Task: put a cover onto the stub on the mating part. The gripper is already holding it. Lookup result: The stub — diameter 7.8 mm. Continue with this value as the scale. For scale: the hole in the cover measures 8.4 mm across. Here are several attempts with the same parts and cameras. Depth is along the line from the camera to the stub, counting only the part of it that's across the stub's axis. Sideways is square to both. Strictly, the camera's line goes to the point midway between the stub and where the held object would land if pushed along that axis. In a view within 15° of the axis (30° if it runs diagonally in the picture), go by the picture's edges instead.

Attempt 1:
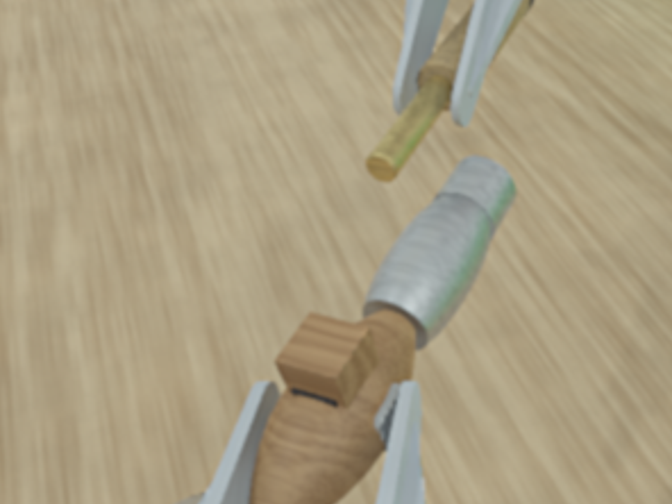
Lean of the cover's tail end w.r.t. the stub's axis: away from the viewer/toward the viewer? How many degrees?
8 degrees away
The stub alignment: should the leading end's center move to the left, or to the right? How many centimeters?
2.1 cm left
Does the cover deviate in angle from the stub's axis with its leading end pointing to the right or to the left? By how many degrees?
1 degree right

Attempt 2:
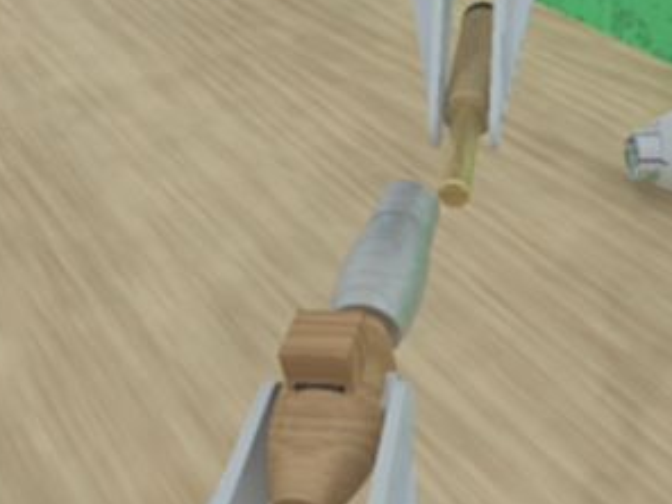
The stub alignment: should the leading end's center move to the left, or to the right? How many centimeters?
0.9 cm right
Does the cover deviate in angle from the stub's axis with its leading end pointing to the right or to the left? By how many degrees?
3 degrees right

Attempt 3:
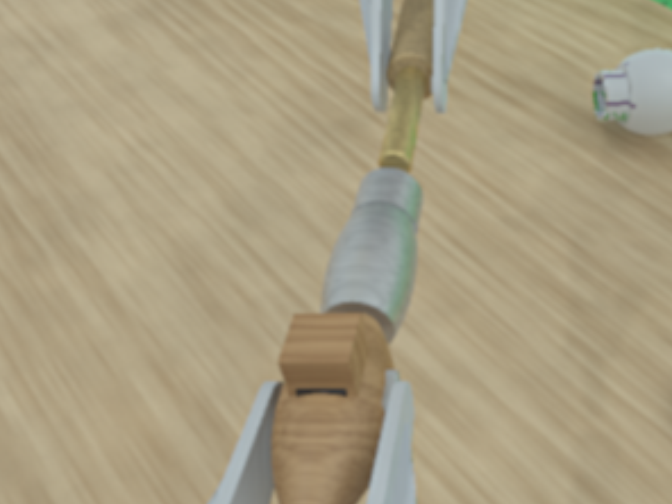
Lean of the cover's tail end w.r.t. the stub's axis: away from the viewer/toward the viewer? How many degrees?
2 degrees toward
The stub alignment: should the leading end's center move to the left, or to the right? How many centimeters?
0.1 cm left
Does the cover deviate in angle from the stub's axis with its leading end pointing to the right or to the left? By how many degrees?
2 degrees right

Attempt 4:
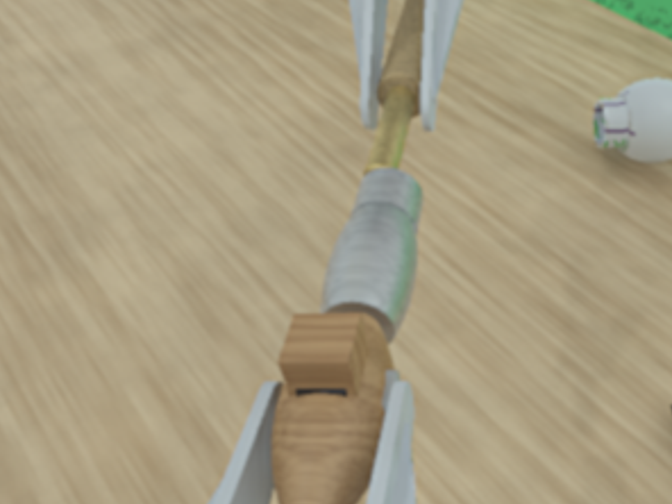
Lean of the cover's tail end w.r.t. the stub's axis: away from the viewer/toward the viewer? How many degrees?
0 degrees
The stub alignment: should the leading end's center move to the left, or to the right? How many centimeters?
0.4 cm left
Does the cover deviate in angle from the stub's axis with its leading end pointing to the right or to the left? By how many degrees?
0 degrees

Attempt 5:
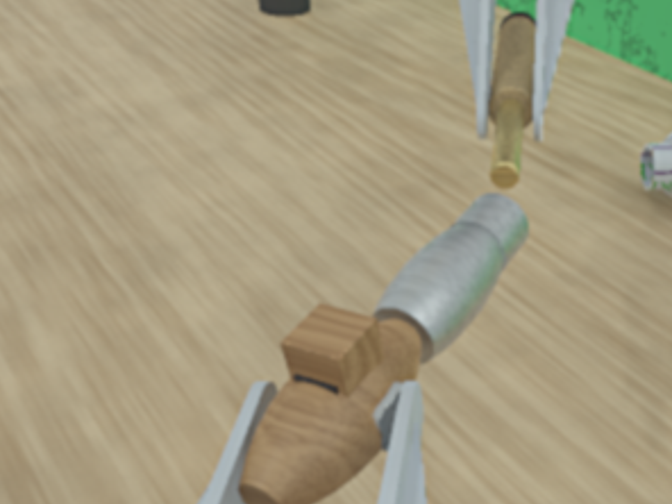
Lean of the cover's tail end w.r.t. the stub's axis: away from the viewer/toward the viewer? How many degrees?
4 degrees away
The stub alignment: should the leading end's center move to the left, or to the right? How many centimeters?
0.0 cm
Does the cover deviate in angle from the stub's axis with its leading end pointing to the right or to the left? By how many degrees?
22 degrees right

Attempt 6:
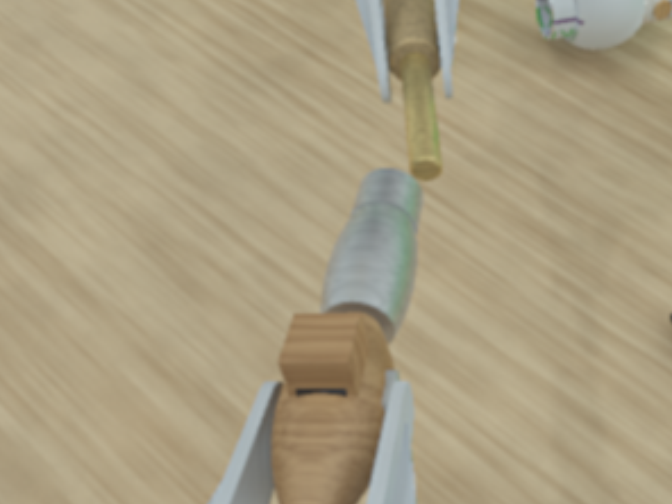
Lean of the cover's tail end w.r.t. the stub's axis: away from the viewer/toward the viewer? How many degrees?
10 degrees toward
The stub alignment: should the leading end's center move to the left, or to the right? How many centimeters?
0.8 cm right
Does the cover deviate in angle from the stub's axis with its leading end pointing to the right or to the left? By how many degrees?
10 degrees right

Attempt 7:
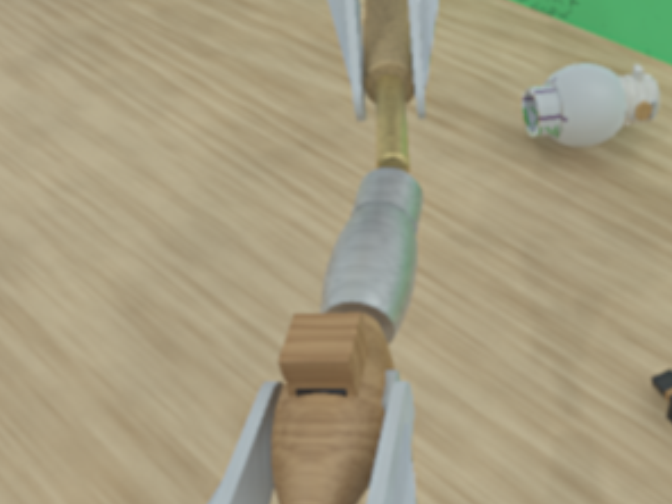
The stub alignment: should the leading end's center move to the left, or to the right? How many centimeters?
0.1 cm right
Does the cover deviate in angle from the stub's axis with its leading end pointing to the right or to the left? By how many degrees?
9 degrees right

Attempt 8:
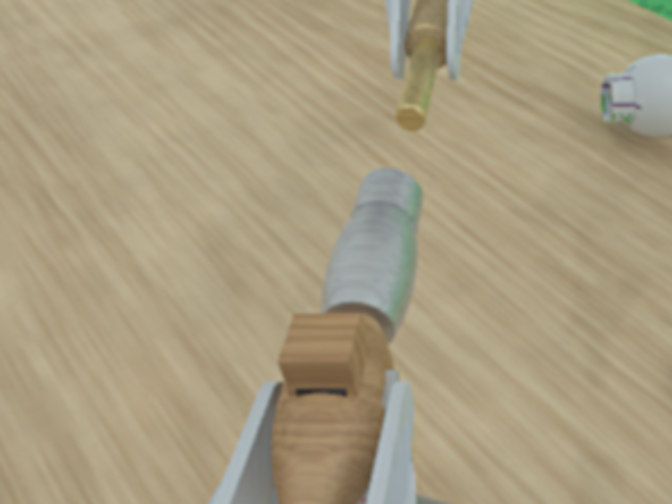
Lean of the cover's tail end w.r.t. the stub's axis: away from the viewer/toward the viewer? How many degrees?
0 degrees
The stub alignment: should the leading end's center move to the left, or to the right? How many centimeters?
0.0 cm
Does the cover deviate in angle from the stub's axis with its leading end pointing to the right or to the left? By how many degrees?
0 degrees
